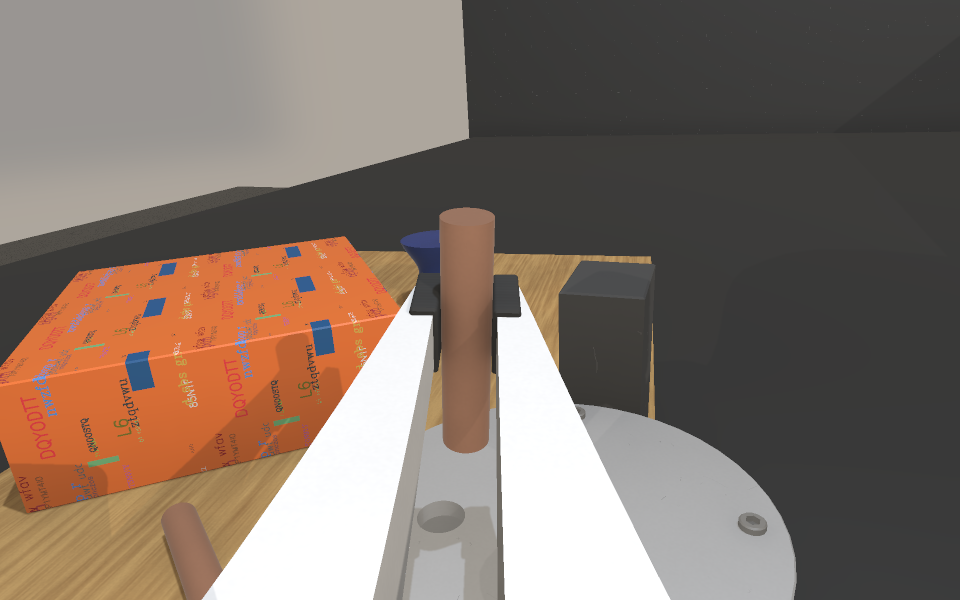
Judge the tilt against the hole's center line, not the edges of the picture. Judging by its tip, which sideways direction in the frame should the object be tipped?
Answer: Right
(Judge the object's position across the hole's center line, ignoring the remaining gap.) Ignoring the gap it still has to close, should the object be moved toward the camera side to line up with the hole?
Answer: No
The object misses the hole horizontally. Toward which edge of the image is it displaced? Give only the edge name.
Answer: right
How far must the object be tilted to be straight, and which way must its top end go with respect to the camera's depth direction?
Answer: 7.0 degrees, top end away from the camera
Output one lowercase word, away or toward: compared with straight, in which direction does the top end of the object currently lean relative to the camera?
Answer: toward
